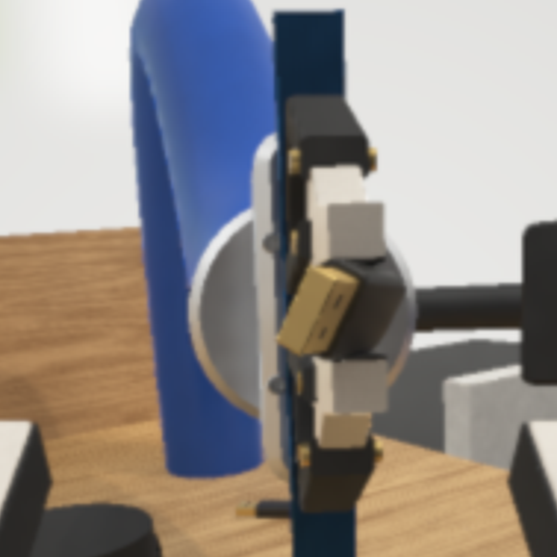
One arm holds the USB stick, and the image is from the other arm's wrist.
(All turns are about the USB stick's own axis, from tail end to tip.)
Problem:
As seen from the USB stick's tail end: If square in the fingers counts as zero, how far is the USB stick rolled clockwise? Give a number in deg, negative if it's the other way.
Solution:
-29

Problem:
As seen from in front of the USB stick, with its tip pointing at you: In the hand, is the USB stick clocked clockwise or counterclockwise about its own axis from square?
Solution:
clockwise

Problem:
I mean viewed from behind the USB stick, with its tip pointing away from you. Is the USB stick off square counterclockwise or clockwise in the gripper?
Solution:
counterclockwise

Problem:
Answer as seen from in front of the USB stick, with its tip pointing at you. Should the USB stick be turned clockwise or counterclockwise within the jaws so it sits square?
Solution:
counterclockwise

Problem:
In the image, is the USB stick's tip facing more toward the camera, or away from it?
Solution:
toward
